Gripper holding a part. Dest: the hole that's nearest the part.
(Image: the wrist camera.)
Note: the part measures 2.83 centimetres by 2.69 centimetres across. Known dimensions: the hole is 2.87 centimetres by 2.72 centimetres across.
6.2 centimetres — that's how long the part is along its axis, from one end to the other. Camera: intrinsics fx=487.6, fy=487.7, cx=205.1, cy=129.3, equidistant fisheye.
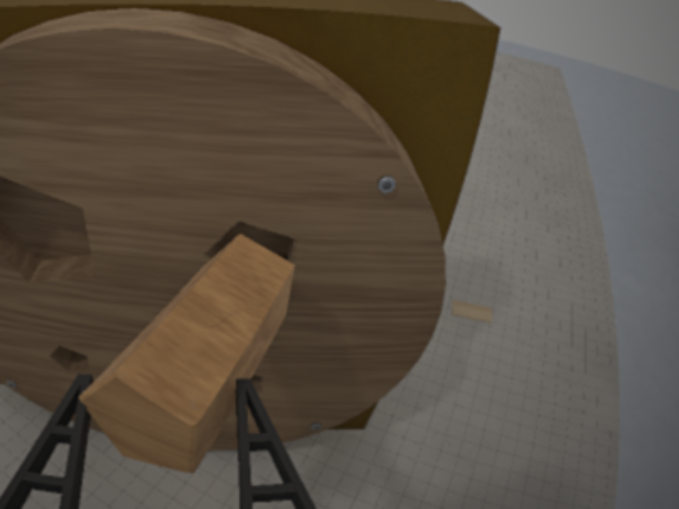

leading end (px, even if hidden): (251, 278)
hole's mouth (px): (252, 259)
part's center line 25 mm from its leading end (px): (216, 327)
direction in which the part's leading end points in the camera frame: [0.42, -0.24, 0.87]
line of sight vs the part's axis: 37°
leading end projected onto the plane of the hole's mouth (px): (253, 248)
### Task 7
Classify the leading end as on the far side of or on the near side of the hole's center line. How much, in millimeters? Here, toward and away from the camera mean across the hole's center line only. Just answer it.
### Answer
5 mm to the near side
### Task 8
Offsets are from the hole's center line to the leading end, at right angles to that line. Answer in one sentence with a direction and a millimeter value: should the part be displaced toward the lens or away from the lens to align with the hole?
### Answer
It should be displaced 5 mm away from the lens.
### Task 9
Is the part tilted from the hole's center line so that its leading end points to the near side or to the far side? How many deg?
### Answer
11° to the far side
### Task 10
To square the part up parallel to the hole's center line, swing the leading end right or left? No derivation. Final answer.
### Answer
left
